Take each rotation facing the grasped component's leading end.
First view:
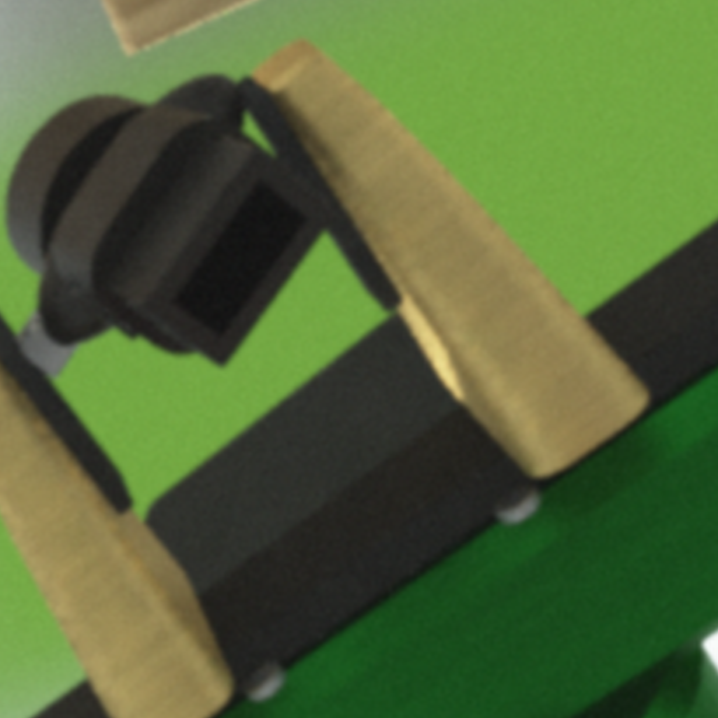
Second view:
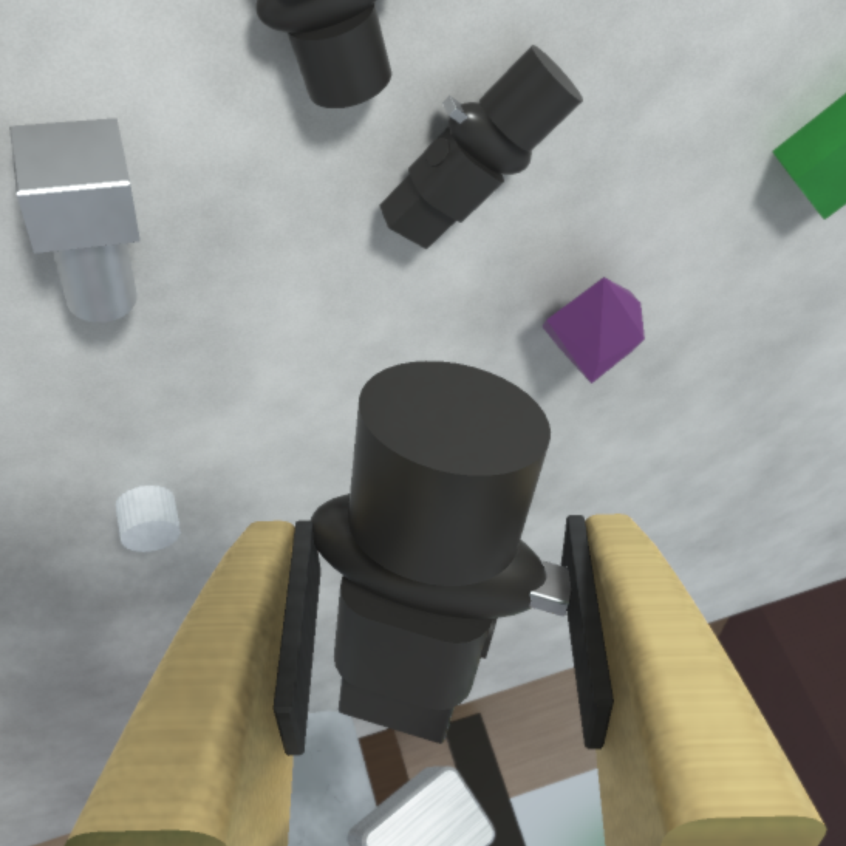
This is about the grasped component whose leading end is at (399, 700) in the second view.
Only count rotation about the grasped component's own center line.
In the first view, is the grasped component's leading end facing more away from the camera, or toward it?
toward
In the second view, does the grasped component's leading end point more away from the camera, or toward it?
away
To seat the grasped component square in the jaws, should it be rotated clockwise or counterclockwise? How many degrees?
16 degrees clockwise
